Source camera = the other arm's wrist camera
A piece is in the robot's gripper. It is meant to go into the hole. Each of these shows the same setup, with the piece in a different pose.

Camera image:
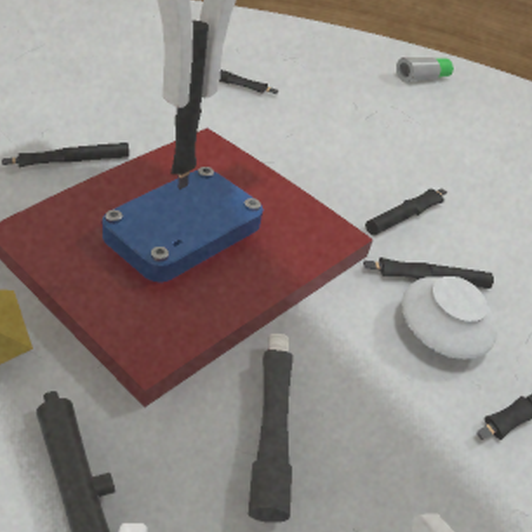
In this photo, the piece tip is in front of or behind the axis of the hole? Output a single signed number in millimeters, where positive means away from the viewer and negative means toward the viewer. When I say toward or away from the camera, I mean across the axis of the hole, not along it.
0.0
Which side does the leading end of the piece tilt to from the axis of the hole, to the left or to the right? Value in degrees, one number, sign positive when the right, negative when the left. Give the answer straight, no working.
0
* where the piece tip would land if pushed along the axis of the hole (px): (177, 242)

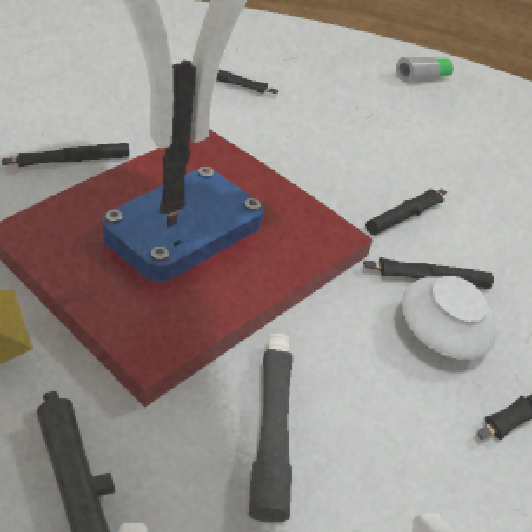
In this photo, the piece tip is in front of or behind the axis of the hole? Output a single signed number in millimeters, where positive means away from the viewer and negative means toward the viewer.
-7.7
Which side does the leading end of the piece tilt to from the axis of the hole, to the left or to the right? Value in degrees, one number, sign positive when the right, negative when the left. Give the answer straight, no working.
0
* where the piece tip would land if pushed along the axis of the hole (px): (168, 255)

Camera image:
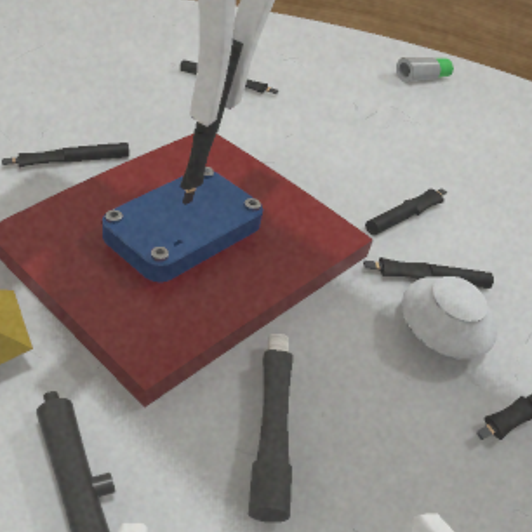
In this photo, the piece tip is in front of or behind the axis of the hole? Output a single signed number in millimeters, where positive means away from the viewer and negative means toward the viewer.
-3.5
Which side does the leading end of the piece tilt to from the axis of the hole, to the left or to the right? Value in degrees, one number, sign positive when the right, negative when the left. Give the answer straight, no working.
-8
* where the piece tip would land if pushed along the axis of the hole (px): (182, 249)

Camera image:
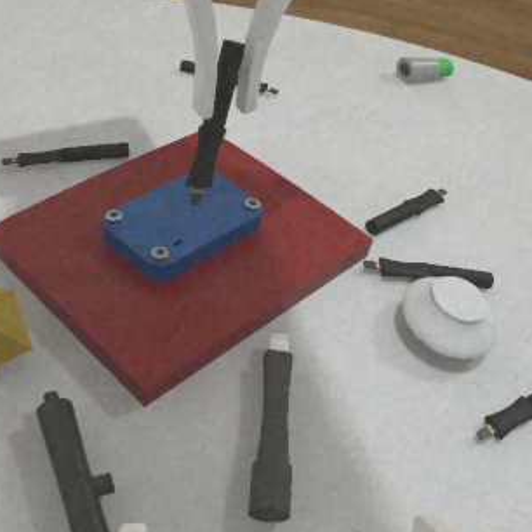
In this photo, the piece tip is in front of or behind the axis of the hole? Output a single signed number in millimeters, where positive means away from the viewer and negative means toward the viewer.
3.5
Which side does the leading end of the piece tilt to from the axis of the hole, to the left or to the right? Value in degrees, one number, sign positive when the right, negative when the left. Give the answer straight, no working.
-8
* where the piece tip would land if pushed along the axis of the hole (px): (190, 237)

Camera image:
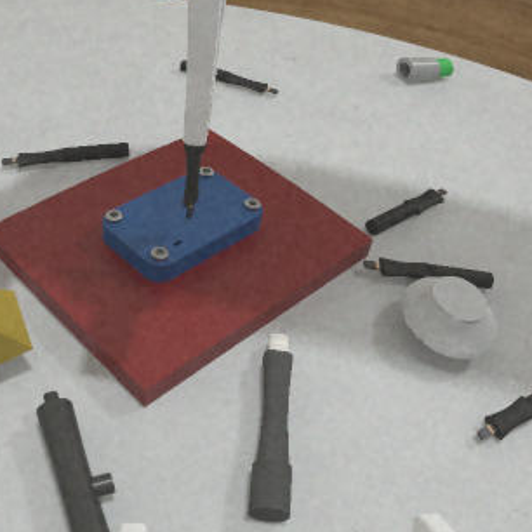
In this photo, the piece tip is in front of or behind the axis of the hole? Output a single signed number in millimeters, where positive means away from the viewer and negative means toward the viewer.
6.3
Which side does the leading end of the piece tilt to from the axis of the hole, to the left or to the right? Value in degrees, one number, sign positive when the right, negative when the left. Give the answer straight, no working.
1
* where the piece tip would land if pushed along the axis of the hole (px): (188, 232)

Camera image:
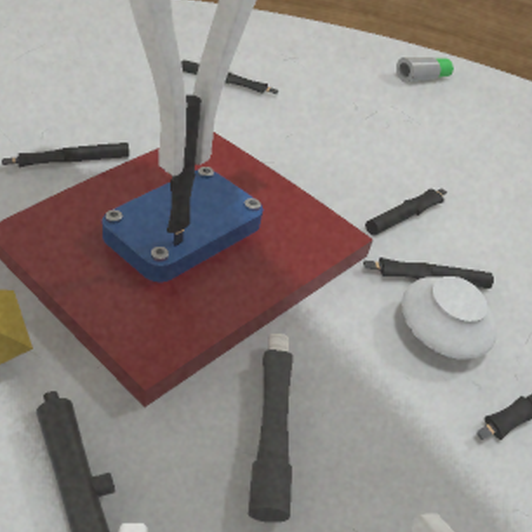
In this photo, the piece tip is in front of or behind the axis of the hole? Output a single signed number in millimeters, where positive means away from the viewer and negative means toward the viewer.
0.1
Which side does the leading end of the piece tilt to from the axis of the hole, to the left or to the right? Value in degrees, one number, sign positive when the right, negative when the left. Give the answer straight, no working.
0
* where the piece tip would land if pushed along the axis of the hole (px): (177, 242)

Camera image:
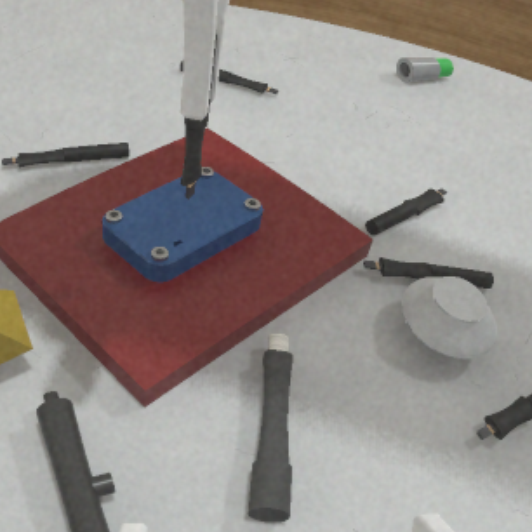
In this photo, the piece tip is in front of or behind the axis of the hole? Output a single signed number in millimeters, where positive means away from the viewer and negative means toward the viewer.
-2.4
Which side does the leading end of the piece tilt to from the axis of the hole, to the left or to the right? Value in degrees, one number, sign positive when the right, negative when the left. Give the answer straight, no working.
0
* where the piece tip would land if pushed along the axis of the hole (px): (184, 247)

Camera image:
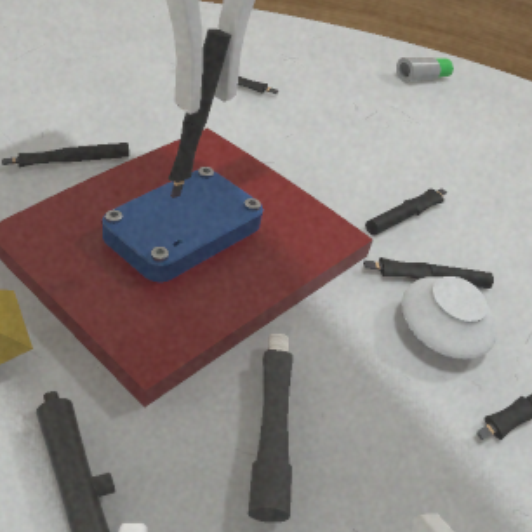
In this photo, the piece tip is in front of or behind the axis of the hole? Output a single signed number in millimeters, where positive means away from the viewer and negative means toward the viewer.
-0.8
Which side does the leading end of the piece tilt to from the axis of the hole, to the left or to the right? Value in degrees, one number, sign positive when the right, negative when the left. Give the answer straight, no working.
-9
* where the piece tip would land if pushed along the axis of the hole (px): (171, 243)
